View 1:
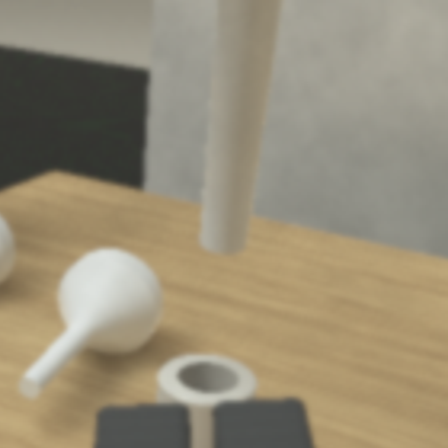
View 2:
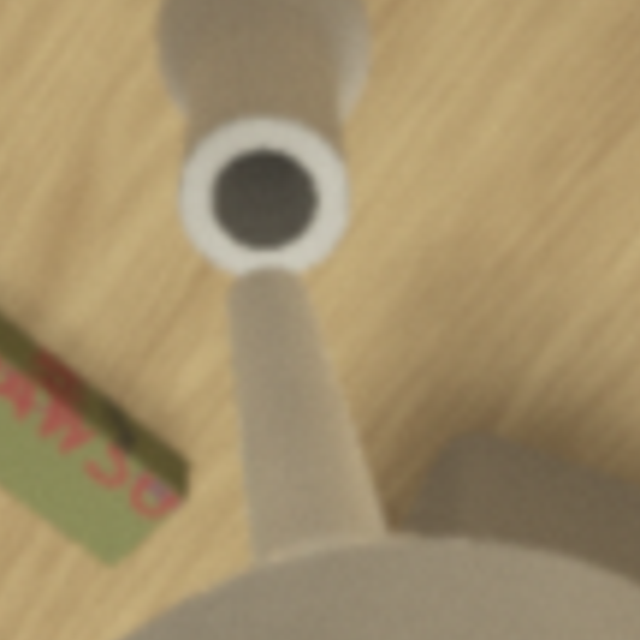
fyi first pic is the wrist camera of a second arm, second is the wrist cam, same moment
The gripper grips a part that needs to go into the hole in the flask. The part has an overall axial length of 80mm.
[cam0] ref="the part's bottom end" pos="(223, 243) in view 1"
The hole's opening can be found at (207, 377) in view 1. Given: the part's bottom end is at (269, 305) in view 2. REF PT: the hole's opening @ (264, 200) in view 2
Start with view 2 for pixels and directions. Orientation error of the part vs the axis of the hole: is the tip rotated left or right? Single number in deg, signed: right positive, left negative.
-5
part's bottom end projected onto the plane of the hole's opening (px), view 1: (211, 378)
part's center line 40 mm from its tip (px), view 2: (321, 556)
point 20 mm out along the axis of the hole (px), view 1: (216, 276)
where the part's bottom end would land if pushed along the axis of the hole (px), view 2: (268, 195)
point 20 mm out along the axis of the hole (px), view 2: (264, 281)
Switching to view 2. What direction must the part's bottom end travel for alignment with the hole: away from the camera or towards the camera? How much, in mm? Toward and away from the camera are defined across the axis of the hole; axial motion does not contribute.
away, 0.5 mm
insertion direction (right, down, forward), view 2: [-0.07, -0.50, 0.86]
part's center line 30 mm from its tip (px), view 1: (242, 68)
